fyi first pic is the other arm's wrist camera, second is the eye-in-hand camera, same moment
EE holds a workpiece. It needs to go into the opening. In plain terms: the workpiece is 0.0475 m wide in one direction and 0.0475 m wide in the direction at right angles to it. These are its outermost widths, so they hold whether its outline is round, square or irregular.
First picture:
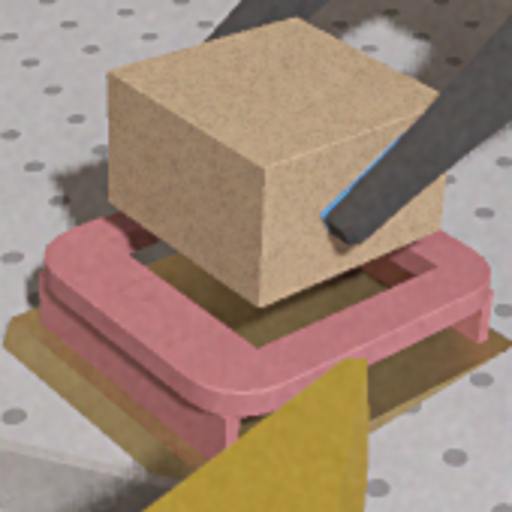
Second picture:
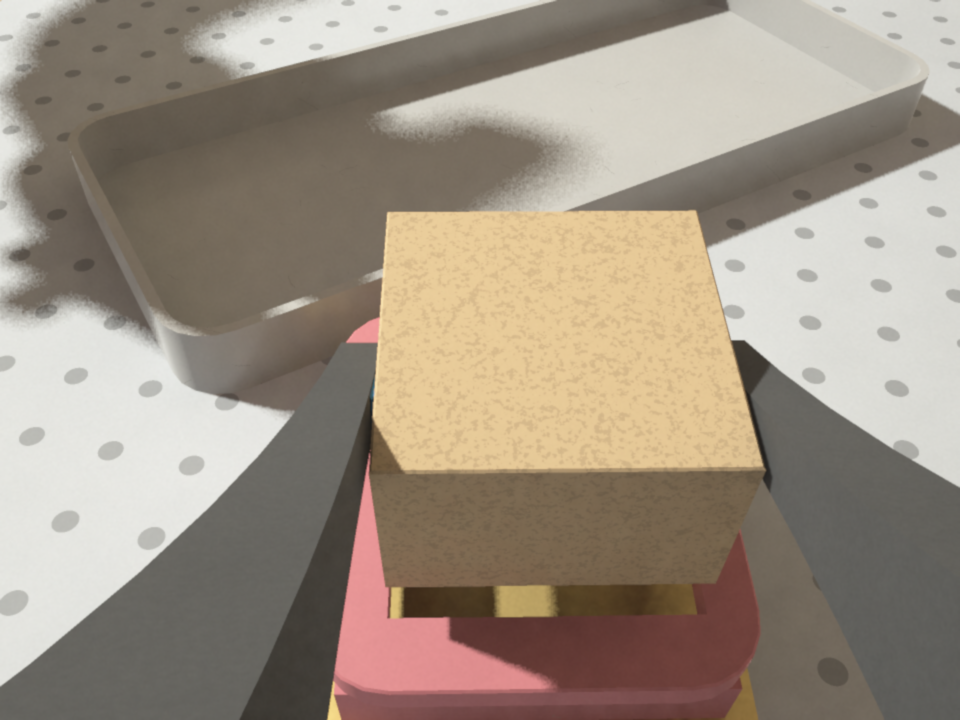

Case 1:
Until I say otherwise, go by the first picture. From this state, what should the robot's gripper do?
It's lined up and straight, so slide it straight in.
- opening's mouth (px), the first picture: x=274, y=253
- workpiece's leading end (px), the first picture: x=275, y=217
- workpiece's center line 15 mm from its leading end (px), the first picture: x=278, y=152
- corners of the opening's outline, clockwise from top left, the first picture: x=107, y=239, x=288, y=173, x=439, y=266, x=257, y=349
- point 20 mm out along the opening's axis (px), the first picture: x=278, y=168
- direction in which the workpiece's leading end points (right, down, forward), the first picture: [-0.10, 0.85, 0.51]
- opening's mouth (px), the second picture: x=537, y=480
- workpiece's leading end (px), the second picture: x=540, y=450
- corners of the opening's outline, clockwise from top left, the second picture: x=399, y=371, x=660, y=369, x=707, y=614, x=387, y=618
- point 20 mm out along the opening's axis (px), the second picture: x=545, y=408
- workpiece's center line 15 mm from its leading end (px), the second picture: x=546, y=392
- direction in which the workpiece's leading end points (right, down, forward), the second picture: [-0.01, 0.65, 0.76]
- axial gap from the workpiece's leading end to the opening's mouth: 8.7 mm
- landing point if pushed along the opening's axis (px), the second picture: x=537, y=479
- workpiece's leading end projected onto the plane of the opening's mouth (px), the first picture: x=273, y=253
